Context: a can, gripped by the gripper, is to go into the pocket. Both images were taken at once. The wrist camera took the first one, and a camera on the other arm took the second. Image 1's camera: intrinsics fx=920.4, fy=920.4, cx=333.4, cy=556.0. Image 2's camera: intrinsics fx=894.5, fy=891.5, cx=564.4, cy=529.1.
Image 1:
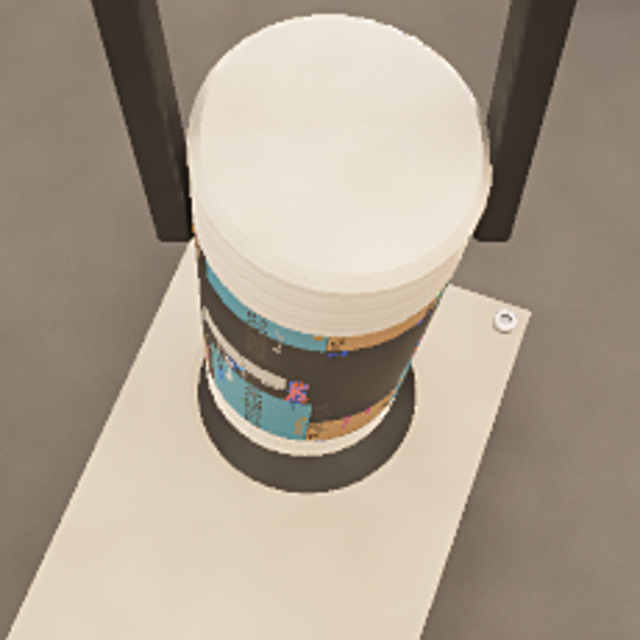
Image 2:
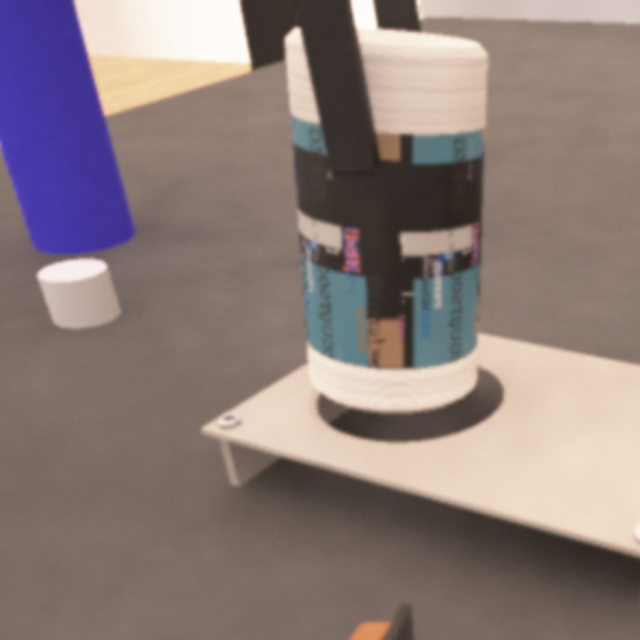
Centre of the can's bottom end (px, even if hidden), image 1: [303, 365]
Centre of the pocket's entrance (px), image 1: [307, 388]
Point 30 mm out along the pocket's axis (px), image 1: [307, 328]
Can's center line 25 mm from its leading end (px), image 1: [311, 321]
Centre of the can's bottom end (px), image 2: [394, 381]
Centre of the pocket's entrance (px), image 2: [411, 393]
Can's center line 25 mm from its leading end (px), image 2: [393, 296]
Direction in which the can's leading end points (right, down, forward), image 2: [-0.08, 0.84, 0.53]
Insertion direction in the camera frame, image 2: [0.00, 0.81, 0.59]
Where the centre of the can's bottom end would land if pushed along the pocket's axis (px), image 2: [396, 394]
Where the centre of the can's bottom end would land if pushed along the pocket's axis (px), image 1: [303, 372]

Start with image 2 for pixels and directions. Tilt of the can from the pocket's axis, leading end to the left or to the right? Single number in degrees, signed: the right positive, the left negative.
-5.4

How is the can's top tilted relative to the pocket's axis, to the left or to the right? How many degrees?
5.4° right

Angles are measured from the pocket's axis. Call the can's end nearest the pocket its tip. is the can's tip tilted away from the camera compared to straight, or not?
no

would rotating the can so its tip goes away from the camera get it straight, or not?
yes
